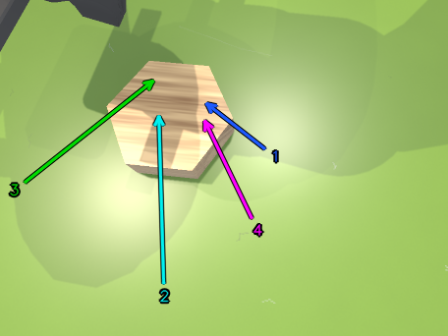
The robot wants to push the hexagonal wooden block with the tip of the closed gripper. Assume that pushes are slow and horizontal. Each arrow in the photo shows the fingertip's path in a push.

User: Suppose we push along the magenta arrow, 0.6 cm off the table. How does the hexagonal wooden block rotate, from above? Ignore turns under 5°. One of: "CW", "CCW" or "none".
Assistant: CCW
